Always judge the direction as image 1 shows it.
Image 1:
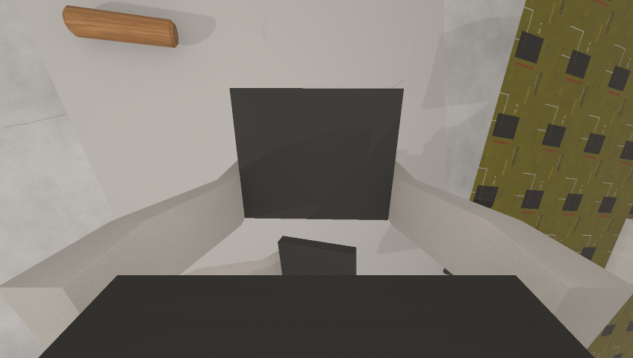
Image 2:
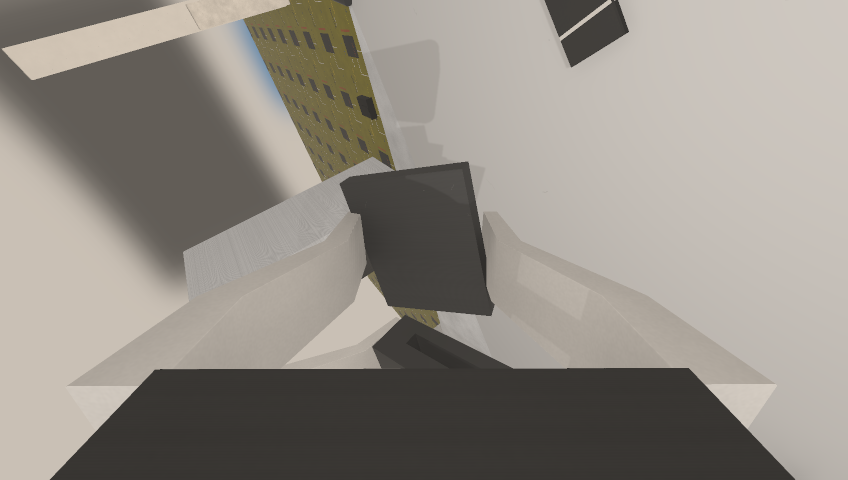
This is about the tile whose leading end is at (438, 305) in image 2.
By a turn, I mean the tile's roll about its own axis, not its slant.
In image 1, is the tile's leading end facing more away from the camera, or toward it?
toward
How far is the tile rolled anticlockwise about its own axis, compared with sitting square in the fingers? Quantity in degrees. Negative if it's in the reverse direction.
+23.1
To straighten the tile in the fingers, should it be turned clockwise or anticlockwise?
clockwise
